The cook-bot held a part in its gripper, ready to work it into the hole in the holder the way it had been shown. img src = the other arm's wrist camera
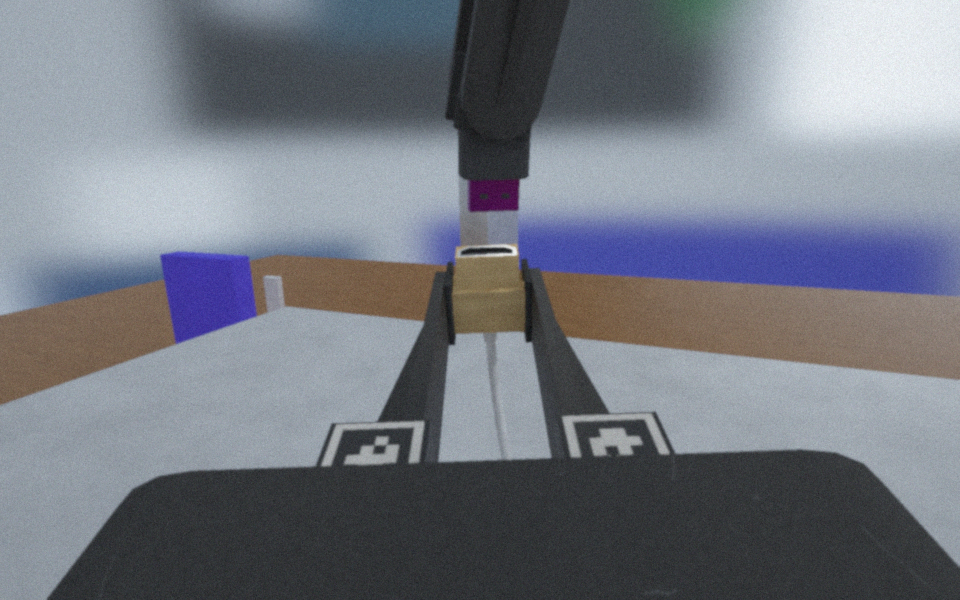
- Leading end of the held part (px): (492, 210)
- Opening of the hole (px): (486, 250)
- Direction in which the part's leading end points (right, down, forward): [-0.01, 0.93, 0.37]
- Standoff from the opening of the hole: 10 mm
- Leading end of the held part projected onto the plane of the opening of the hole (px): (493, 242)
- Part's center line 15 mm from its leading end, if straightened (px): (490, 156)

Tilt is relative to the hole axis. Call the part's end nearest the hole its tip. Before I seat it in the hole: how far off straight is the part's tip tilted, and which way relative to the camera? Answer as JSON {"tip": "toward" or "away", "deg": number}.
{"tip": "toward", "deg": 8.0}

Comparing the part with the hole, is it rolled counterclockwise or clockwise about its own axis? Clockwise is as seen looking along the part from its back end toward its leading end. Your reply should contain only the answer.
Counterclockwise

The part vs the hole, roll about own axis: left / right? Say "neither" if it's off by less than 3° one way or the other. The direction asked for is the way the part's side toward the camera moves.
Right

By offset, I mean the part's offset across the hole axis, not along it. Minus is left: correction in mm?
-2 mm

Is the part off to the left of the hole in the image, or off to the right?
It's off to the right.

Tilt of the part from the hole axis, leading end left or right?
Left

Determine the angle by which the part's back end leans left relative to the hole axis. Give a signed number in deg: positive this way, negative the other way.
-3.0

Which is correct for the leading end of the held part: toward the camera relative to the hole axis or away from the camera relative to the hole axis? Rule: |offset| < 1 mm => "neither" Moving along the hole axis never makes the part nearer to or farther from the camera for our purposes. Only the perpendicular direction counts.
Away

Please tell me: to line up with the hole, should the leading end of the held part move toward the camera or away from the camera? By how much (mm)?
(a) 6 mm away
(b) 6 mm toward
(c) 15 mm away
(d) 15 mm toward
b
